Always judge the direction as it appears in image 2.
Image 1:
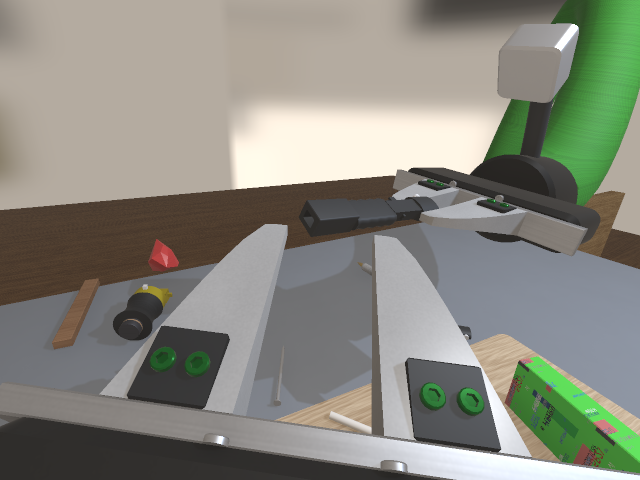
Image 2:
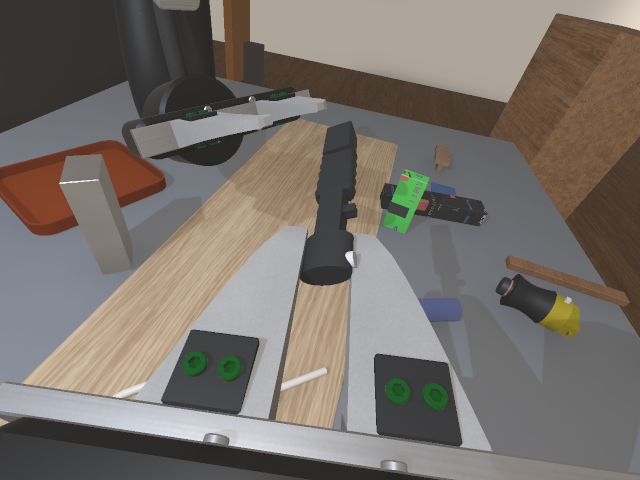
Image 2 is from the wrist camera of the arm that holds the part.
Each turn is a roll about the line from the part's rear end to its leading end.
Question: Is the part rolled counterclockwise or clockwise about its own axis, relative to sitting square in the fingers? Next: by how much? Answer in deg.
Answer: Counterclockwise, 24 deg
